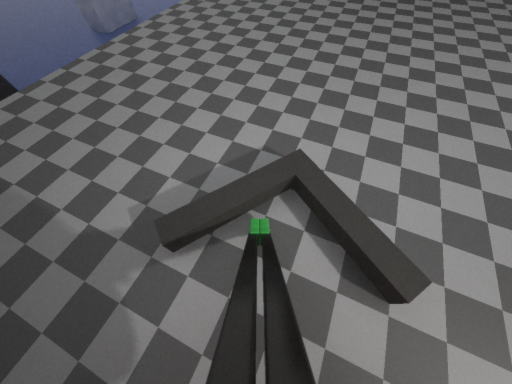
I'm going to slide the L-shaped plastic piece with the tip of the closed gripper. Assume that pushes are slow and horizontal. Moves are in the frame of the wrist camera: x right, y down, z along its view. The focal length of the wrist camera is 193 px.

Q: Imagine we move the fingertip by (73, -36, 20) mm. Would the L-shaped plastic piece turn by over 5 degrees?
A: No.
